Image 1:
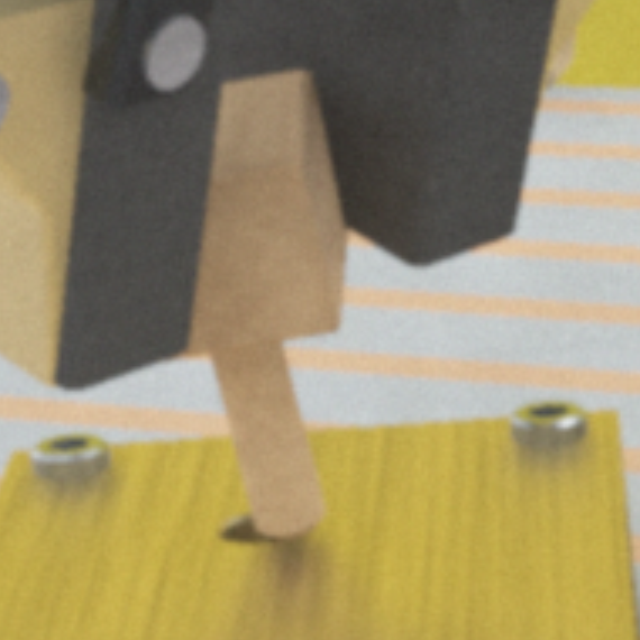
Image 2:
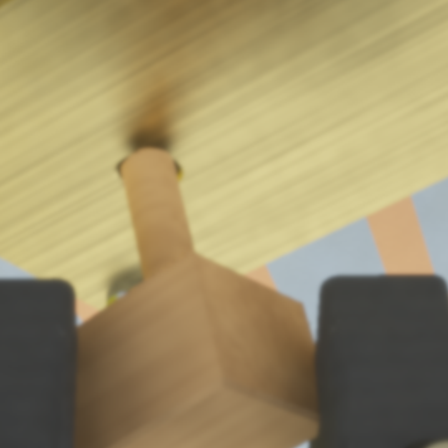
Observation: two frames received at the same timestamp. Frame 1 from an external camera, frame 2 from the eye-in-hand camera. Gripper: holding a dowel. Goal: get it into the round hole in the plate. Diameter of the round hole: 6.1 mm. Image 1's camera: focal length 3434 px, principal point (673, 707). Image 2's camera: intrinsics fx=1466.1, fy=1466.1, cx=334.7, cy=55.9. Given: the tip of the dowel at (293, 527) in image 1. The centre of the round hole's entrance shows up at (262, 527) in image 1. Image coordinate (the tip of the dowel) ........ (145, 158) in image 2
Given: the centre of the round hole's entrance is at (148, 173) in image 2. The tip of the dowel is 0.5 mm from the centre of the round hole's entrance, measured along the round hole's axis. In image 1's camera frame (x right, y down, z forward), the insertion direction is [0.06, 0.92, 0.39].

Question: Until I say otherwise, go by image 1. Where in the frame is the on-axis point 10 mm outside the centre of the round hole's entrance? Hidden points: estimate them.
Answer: (247, 394)
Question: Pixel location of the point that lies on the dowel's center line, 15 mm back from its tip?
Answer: (244, 341)
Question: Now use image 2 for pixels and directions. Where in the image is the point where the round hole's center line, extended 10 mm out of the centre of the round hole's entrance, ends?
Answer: (146, 260)
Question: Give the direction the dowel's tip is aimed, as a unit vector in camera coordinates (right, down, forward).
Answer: [-0.26, -0.74, 0.62]
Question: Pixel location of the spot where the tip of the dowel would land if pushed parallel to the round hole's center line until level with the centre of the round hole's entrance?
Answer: (145, 154)
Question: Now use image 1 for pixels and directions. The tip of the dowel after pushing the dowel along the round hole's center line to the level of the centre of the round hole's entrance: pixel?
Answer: (294, 533)
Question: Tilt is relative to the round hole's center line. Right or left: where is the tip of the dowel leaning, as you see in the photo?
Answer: right
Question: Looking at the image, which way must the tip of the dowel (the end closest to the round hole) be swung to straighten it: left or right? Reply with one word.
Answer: left
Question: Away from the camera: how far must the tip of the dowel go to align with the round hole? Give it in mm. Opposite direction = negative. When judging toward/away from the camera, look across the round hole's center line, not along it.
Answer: 2.1
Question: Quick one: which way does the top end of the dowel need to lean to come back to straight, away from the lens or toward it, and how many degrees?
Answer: Away from the lens, 8.3°
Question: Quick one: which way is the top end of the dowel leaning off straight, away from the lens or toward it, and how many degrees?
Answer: Toward the lens, 8.3°
